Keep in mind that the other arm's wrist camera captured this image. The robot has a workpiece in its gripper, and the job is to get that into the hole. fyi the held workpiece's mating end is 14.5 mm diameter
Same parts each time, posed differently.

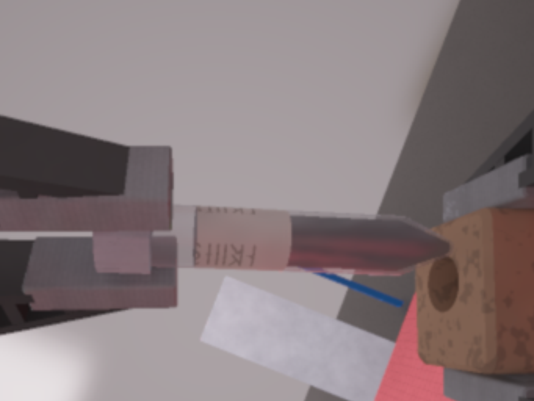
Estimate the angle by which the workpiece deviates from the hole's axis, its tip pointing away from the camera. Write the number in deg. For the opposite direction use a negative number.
+2
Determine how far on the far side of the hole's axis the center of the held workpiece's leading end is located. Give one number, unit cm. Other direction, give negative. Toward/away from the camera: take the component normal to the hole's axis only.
-0.86
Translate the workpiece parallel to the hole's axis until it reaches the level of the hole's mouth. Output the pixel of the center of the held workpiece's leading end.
[463, 248]
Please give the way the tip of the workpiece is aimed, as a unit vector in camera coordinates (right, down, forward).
[0.99, 0.03, 0.11]

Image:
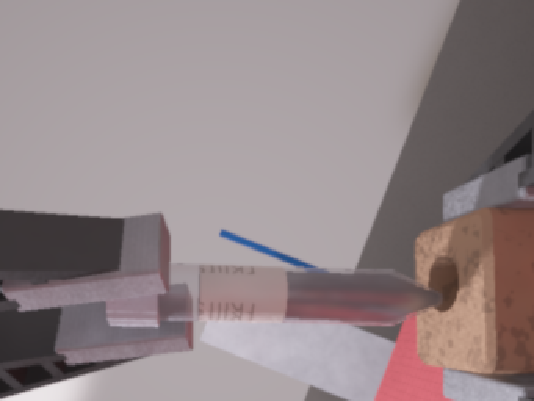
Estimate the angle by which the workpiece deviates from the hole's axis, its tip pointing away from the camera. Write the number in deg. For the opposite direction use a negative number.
0
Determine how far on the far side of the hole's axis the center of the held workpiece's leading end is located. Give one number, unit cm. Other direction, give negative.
-0.21
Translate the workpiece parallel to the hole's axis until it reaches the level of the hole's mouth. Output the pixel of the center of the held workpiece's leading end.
[446, 299]
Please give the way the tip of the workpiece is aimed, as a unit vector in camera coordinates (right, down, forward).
[1.00, 0.03, 0.07]

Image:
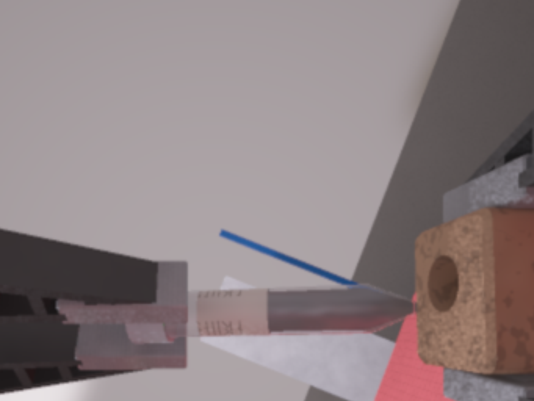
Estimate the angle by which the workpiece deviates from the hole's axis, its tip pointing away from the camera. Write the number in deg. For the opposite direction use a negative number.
-15
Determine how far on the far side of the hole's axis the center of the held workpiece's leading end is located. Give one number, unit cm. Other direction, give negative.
+0.92
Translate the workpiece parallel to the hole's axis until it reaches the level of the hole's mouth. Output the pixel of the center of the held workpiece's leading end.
[424, 307]
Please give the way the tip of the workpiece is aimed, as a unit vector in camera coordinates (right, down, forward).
[0.98, -0.03, -0.20]

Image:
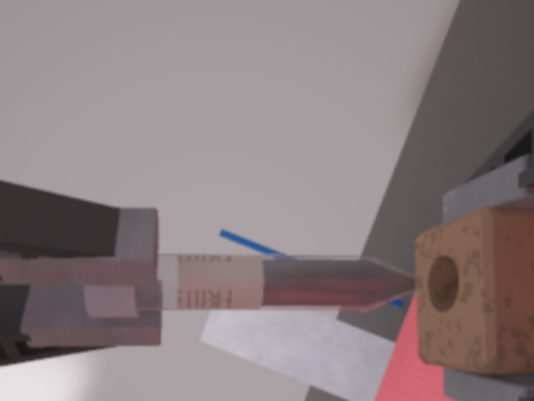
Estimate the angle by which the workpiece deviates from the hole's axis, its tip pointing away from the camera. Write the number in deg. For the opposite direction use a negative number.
0
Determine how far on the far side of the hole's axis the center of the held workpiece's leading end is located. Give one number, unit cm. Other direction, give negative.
0.00
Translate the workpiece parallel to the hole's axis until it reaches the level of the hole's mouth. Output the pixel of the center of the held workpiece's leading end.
[442, 283]
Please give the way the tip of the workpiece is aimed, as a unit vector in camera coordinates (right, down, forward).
[1.00, 0.00, 0.07]

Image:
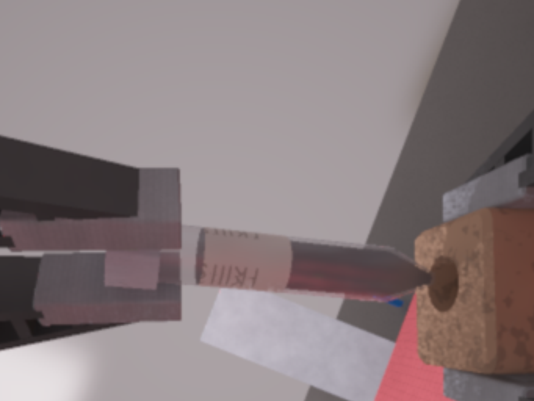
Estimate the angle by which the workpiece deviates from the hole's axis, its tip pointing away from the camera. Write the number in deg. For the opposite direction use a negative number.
+6
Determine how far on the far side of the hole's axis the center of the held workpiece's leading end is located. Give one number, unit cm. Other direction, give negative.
+0.11
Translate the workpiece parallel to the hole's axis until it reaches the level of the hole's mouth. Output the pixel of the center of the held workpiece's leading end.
[440, 278]
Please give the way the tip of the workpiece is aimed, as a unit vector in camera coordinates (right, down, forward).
[0.98, 0.08, 0.18]

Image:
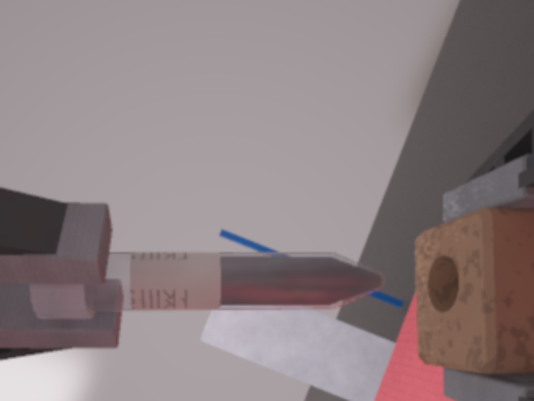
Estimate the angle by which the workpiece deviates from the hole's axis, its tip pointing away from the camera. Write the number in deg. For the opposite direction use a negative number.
0
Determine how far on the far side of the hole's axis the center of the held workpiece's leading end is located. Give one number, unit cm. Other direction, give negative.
-0.44
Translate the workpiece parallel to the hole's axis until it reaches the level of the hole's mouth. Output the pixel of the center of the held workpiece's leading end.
[451, 281]
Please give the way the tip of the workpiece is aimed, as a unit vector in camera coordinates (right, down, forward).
[1.00, -0.01, 0.08]

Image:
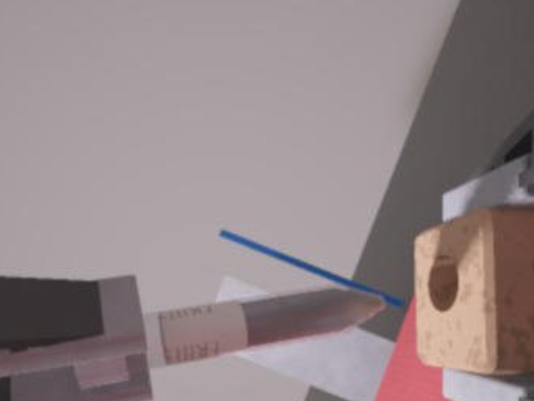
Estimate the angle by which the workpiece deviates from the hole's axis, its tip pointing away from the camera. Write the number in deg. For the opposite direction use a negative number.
+7
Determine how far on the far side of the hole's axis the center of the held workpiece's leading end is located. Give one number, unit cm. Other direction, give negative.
+0.95
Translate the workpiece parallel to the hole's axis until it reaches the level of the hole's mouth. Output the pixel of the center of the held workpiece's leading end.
[424, 302]
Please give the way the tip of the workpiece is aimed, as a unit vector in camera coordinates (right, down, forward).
[0.97, -0.15, 0.18]

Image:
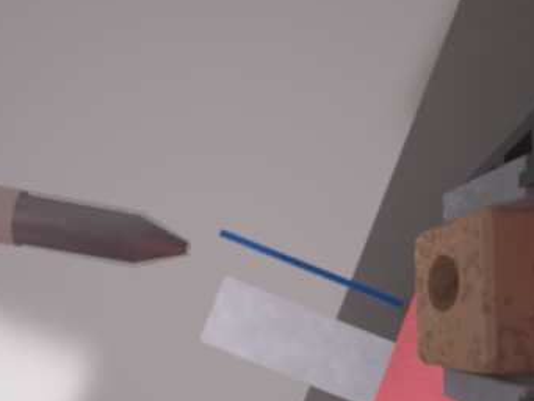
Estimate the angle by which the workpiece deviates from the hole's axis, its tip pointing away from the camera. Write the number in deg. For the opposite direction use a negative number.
+2
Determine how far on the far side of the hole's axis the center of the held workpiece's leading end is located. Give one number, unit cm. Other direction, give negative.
-0.01
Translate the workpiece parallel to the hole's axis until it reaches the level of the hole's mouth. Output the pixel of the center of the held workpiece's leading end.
[444, 251]
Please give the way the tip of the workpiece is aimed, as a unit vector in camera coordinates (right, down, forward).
[0.98, 0.16, 0.11]
